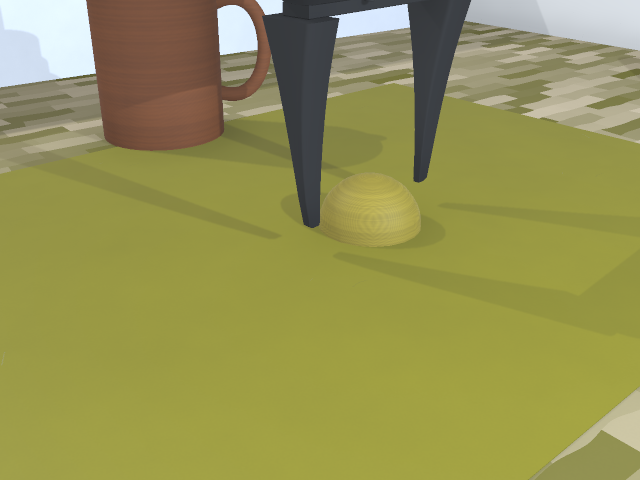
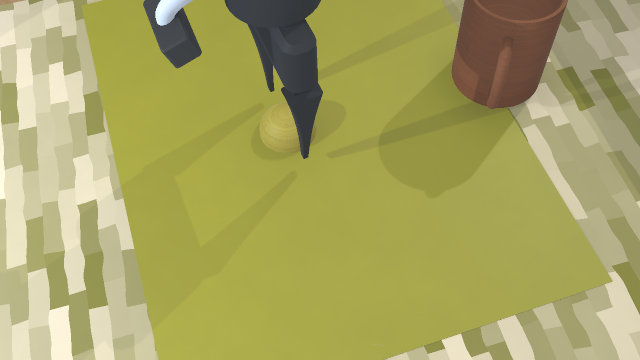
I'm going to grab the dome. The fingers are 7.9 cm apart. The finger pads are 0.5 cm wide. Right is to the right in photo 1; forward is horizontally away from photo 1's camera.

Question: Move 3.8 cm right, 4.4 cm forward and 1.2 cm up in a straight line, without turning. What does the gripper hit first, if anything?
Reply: The dome
